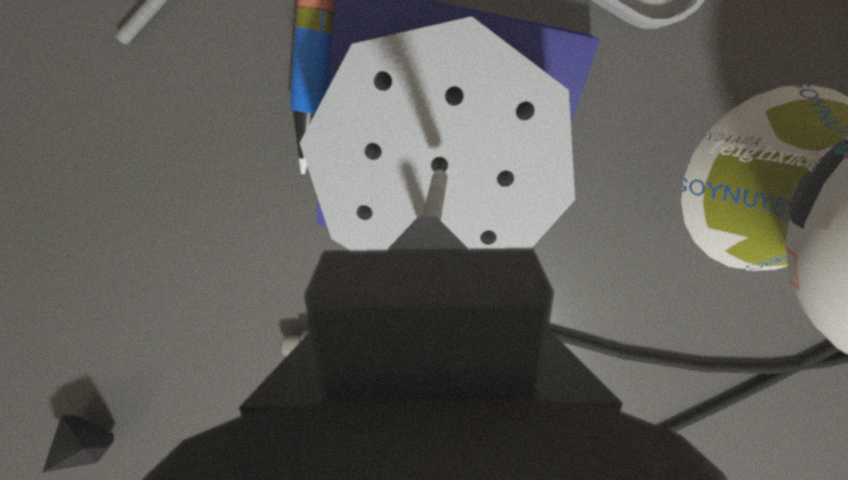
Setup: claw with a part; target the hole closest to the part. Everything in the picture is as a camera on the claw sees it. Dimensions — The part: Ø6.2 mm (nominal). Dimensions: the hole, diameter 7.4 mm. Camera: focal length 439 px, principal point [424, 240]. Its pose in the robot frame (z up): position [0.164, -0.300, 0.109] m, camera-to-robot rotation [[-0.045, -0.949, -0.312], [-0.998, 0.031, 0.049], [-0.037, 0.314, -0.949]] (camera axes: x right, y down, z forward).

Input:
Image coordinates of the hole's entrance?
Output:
[439, 165]
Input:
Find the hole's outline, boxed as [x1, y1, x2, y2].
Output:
[430, 156, 448, 173]
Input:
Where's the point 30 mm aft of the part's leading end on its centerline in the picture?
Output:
[433, 211]
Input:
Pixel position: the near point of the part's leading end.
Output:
[440, 170]
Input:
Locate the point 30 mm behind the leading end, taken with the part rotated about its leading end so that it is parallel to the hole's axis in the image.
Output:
[436, 207]
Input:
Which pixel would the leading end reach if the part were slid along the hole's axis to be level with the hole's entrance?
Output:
[440, 166]
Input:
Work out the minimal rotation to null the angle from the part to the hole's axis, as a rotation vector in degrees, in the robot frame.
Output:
[2, 3, 0]
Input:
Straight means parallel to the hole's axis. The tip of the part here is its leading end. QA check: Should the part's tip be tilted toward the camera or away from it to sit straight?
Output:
The tip should be tilted 3° away from the camera.
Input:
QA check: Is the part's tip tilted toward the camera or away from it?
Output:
The tip is tilted 3° toward the camera.
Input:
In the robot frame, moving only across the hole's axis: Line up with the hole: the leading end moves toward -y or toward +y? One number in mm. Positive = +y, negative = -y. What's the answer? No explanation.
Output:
0.6
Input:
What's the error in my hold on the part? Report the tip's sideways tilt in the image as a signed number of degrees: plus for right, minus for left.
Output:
2°
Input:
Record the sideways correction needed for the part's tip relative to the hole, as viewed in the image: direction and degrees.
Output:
Left, 2°
